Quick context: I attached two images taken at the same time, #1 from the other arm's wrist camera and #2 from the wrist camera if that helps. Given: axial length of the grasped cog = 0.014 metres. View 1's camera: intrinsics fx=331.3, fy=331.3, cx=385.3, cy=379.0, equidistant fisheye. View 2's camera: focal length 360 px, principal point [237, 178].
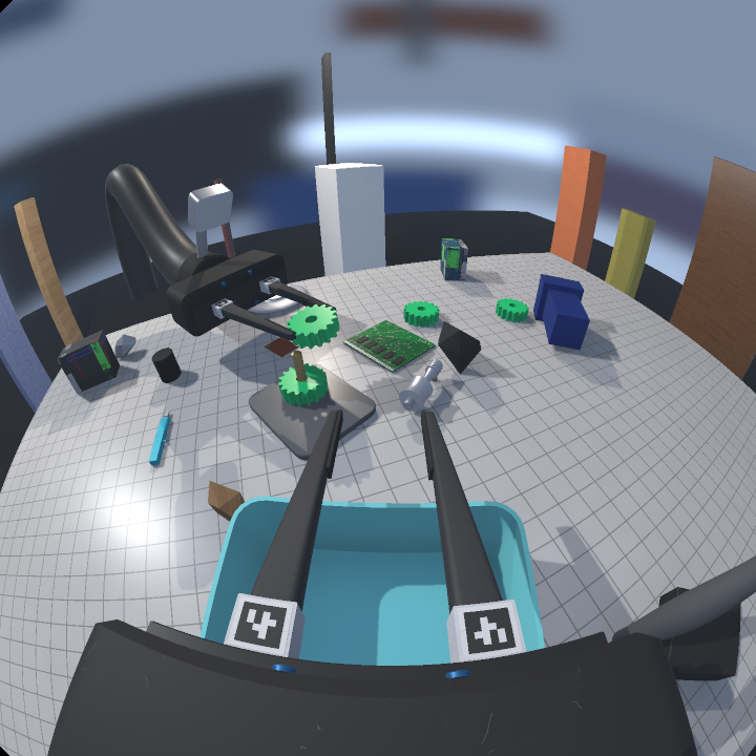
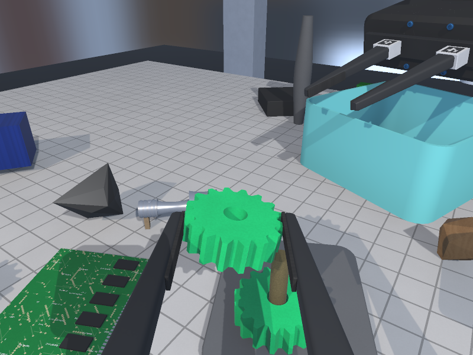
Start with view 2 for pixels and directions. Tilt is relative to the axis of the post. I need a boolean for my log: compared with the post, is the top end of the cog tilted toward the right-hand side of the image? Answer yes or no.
yes
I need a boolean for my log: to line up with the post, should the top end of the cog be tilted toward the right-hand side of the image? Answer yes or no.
no
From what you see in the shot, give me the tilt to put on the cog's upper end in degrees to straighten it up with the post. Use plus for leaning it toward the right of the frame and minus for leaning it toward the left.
-9°
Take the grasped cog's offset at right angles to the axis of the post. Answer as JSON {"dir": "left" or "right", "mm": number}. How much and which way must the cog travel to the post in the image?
{"dir": "right", "mm": 23.3}
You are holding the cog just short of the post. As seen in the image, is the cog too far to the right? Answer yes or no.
No
